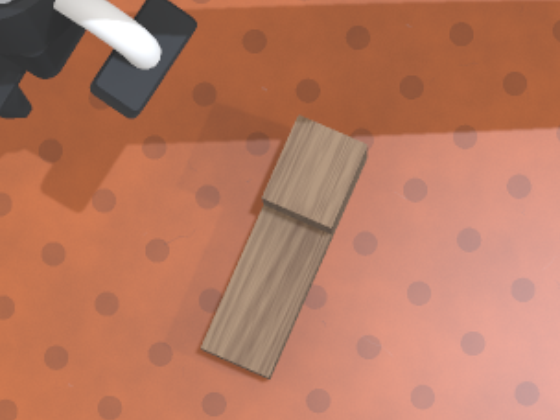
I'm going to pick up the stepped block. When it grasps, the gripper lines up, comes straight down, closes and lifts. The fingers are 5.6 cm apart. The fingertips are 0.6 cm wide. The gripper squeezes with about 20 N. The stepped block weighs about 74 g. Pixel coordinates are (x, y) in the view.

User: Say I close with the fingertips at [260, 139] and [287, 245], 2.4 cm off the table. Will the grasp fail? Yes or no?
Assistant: Yes
